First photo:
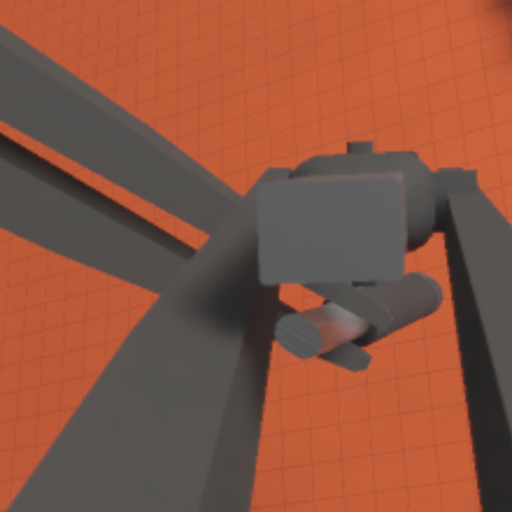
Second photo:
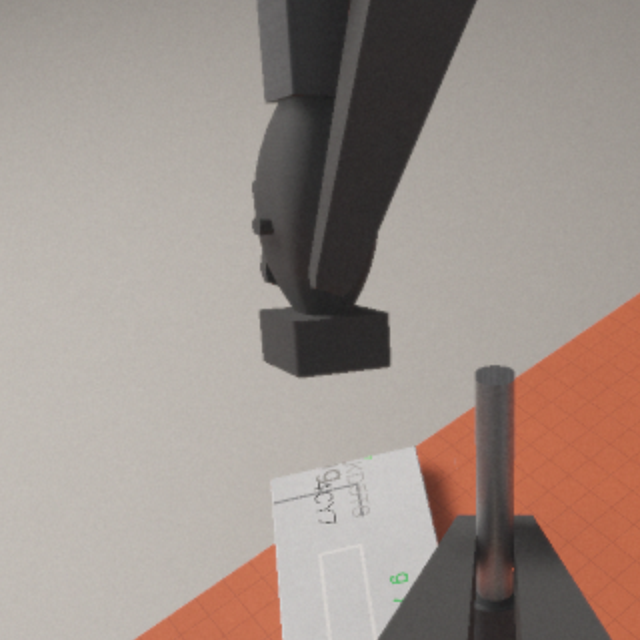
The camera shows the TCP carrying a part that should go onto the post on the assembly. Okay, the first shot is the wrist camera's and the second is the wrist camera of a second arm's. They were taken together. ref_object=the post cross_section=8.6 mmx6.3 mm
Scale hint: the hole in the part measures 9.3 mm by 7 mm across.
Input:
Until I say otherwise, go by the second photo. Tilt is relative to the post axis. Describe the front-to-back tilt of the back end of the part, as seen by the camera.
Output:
Leaning away from the camera

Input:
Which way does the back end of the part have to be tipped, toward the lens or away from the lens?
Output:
Toward the lens

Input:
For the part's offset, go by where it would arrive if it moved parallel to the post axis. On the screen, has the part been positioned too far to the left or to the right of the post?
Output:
It has been positioned too far to the left.

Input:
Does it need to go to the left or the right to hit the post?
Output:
right
